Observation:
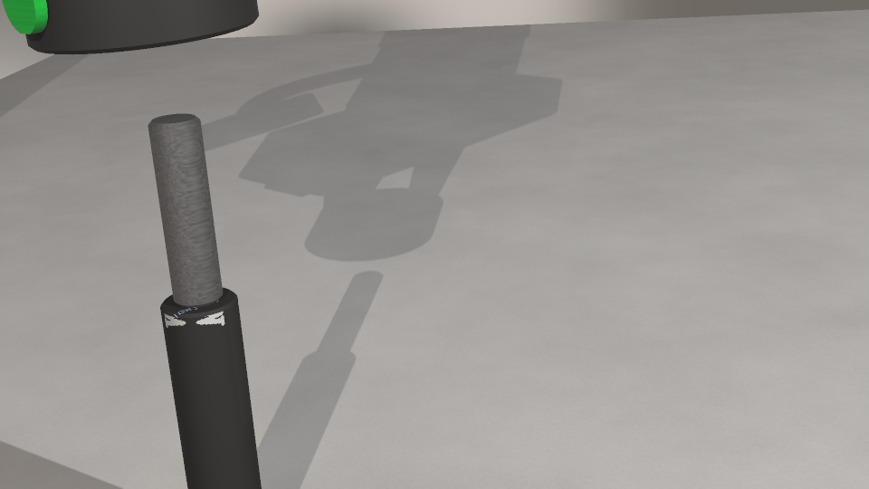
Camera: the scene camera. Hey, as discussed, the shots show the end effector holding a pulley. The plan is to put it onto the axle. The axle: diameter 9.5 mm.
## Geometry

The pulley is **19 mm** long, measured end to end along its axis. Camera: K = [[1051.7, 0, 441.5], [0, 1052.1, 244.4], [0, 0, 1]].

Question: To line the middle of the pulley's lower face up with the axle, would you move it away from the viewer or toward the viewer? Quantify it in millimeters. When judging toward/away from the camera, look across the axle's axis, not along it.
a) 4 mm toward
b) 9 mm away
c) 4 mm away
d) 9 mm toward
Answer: d

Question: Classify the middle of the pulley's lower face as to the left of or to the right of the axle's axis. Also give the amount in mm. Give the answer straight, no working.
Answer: Left, 3 mm

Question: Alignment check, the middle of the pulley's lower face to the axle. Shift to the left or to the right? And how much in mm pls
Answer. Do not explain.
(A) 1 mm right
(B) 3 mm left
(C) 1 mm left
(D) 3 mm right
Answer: D

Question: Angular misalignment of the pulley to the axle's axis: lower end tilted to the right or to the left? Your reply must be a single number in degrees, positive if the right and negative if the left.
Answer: +2

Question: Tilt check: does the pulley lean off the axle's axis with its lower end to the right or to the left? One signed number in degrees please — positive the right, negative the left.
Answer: +2

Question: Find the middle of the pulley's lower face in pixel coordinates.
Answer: (146, 32)

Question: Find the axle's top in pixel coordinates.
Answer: (173, 118)

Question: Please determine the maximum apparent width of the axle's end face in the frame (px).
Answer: 44 px

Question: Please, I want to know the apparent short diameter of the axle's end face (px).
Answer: 9 px

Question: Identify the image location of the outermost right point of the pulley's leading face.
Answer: (258, 18)

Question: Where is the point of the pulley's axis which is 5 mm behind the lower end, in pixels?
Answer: (141, 5)

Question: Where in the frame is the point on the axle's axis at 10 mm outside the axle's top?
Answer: (166, 64)

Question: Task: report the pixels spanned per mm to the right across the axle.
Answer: 5.6

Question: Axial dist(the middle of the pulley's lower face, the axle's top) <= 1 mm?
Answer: No

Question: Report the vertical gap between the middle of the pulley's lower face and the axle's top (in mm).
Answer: 15 mm

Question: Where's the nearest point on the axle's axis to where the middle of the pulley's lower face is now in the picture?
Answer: (162, 38)

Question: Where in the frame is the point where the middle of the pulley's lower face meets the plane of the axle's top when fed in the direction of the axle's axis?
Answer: (157, 109)
